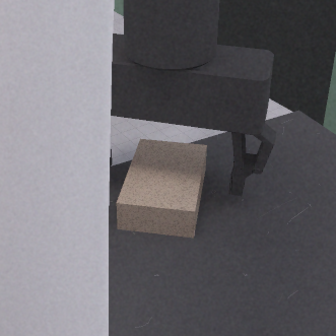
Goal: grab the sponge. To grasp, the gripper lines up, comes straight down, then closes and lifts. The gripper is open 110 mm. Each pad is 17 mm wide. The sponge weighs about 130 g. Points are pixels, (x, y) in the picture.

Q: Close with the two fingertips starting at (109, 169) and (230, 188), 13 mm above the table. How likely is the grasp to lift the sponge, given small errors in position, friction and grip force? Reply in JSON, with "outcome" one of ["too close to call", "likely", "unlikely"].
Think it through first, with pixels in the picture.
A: Way in: clear.
The fingers overlap it by 14 mm from their tips.
Width at the pads: 63 mm
Once gripped, the pads press on it about 5° from head-on.
Weight: about 130 g
Center of mass: (164, 184), 10 mm horizontally from the middle of where it's gripped
The pads can hold that.
Answer: {"outcome": "likely"}
